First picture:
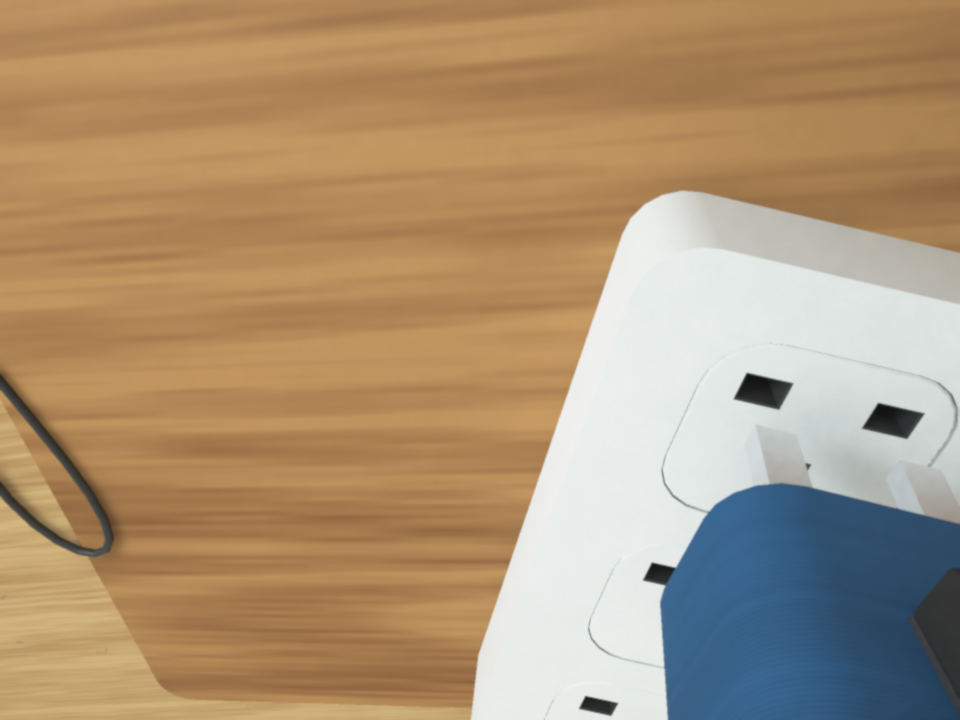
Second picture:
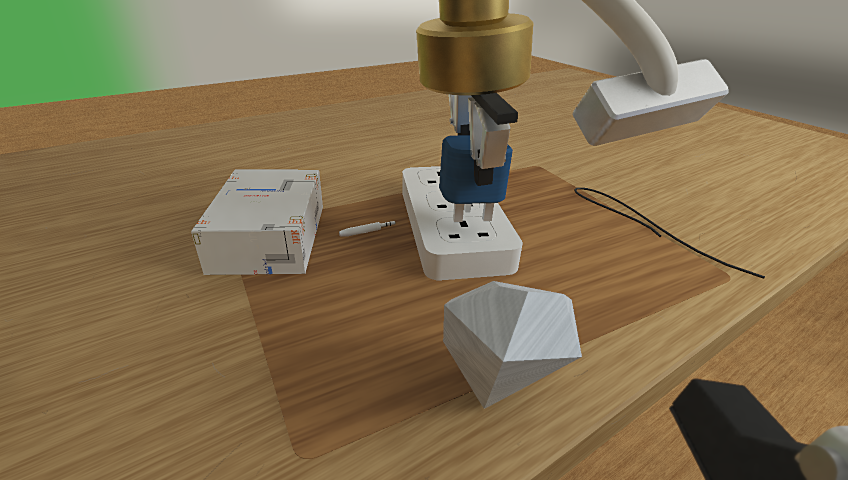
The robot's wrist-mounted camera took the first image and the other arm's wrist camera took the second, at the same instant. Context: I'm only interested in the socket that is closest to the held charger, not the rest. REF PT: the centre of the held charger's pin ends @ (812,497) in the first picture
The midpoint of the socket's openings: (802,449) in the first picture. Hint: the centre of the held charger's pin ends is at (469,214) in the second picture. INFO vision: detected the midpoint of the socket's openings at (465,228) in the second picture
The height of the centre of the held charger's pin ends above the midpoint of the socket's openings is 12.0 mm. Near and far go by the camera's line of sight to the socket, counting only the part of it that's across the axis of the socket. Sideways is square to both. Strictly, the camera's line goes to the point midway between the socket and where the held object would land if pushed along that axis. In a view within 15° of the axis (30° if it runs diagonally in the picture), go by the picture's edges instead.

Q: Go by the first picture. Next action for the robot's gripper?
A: Tilt the held charger's back end 3 degrees to the right, pivoting on its tip. Move the held charger 1.2 mm to the right and 0.9 mm further from the camera. Then guide it straight in.
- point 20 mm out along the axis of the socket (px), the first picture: (836,536)
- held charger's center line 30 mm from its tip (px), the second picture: (473,177)
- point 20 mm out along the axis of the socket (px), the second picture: (467,205)
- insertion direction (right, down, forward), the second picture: [-0.03, 0.84, 0.55]
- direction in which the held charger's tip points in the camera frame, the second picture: [-0.05, 0.86, 0.51]
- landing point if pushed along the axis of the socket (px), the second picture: (467,228)
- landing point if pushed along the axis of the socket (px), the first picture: (793,447)
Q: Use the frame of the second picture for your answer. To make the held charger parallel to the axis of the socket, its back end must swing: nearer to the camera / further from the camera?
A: nearer
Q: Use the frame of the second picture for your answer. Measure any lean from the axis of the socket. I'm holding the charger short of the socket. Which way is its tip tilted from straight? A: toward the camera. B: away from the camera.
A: A
